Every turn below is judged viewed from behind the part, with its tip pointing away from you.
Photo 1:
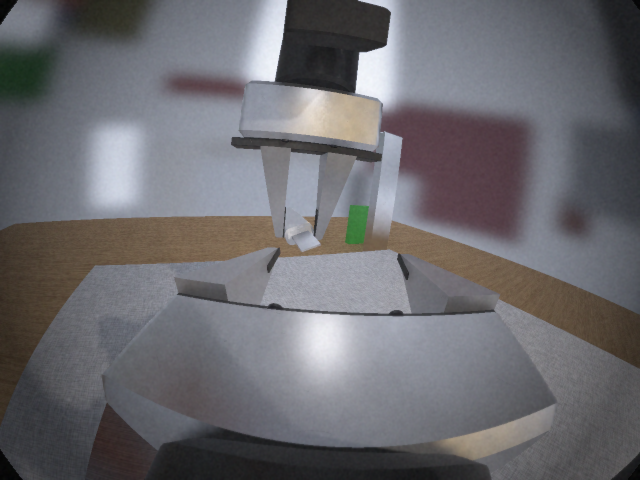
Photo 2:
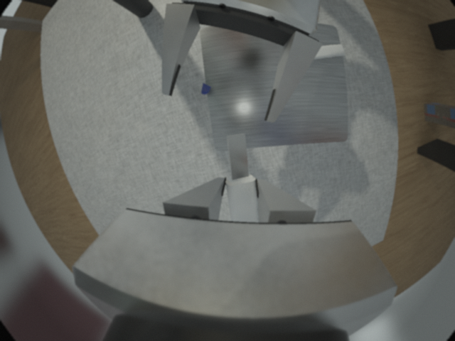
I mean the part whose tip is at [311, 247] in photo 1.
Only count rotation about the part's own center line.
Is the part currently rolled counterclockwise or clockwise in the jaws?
Clockwise
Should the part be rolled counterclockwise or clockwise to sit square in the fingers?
Counterclockwise
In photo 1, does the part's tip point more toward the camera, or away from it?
Toward
